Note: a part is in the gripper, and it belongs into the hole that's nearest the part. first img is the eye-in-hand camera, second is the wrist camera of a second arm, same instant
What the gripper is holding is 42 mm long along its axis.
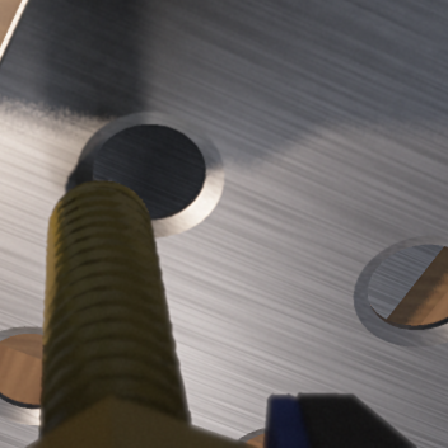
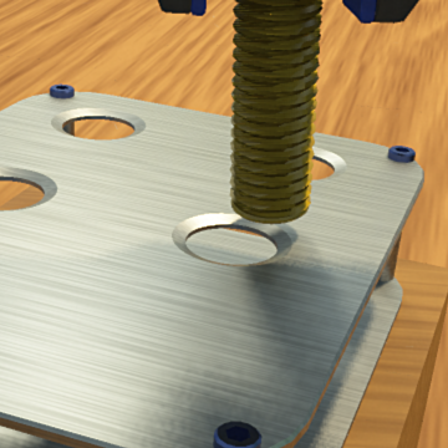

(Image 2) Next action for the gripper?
Tilt the part's rear end 4 degrees right and 6 degrees farther from the camera, pivoting on its tip. Move the part 5 mm left and 5 mm closer to the camera. Then push it straight in.
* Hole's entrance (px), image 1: [149, 177]
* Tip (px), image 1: [99, 224]
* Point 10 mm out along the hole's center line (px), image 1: [153, 235]
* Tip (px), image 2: [270, 205]
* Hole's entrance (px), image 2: [232, 238]
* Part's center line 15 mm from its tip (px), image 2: [273, 110]
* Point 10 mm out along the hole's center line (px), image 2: [237, 173]
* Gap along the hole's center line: 4 mm
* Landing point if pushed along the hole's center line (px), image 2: [267, 228]
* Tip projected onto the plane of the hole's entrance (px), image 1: [100, 203]
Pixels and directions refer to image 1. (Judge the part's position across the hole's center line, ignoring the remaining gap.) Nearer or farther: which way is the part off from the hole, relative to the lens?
Farther
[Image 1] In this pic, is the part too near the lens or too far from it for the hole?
Too far
